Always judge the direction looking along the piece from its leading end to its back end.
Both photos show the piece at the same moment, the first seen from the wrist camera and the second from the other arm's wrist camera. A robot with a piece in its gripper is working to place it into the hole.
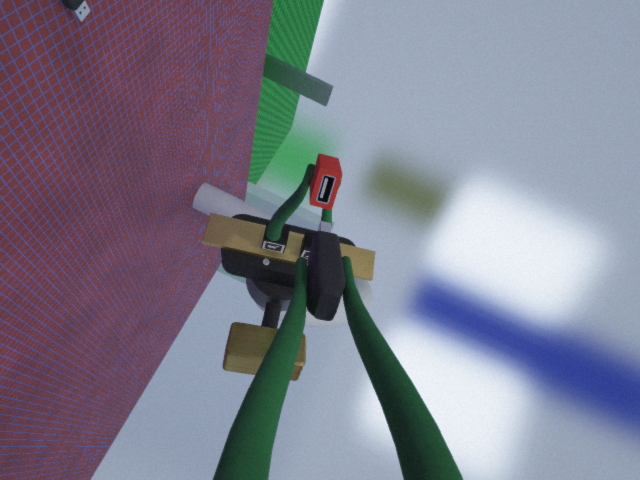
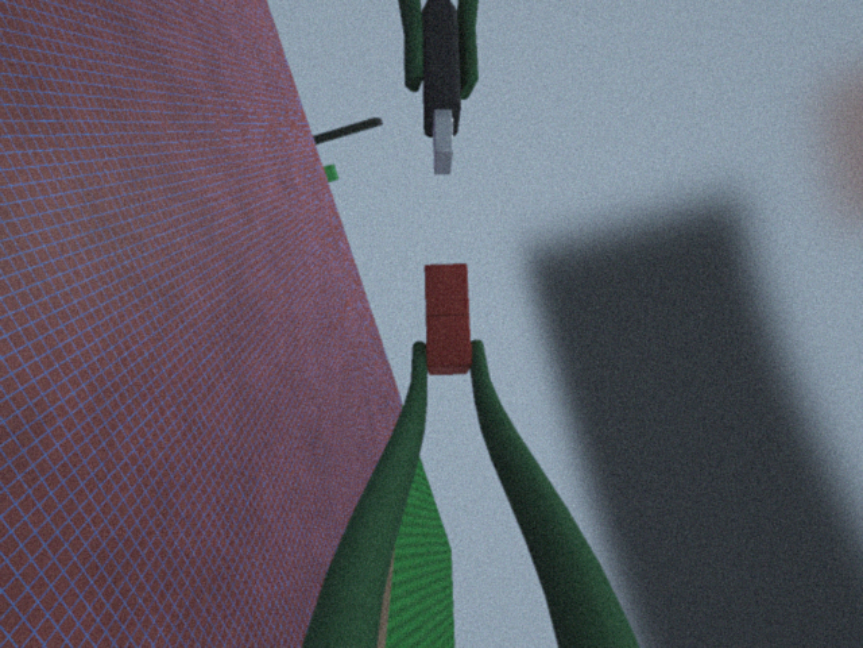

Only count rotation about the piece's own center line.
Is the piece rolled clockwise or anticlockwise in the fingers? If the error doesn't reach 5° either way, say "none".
Anticlockwise
